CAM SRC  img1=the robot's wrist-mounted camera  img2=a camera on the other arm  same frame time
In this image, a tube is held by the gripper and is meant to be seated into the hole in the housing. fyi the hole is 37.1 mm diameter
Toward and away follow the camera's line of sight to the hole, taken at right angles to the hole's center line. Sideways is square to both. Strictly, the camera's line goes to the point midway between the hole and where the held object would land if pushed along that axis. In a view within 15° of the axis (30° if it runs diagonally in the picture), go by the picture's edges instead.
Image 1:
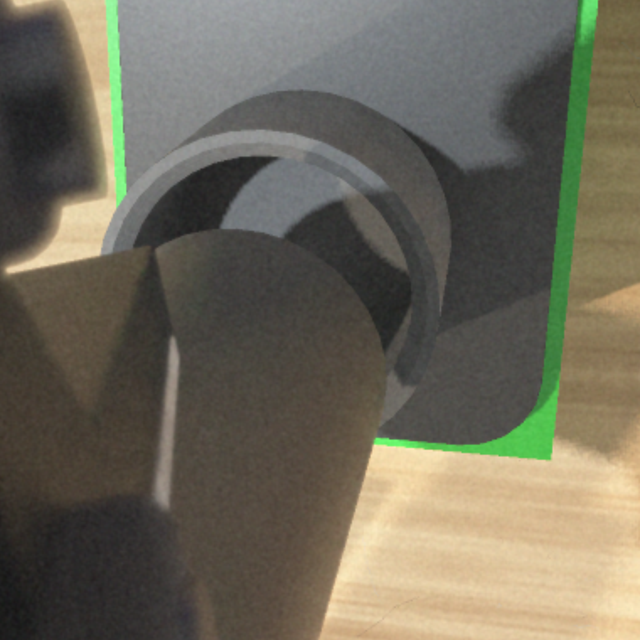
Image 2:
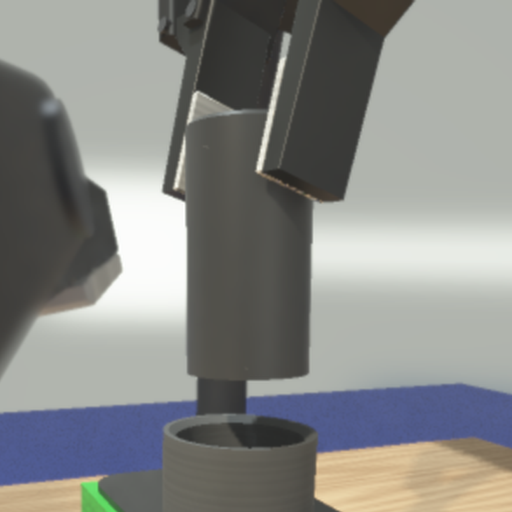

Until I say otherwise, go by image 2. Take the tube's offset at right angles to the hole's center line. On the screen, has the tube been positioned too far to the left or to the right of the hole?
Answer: It has been positioned too far to the right.
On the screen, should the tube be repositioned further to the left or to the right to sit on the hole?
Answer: It should be repositioned further to the left.
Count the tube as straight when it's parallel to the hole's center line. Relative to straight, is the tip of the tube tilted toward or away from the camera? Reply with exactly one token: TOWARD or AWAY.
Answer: TOWARD
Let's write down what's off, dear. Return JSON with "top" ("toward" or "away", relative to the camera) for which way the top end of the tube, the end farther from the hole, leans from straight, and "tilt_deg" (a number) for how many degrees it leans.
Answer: {"top": "away", "tilt_deg": 1.8}
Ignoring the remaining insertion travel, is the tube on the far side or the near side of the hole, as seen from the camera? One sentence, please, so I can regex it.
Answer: It is on the near side.
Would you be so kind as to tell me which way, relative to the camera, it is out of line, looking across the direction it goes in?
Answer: Toward the camera
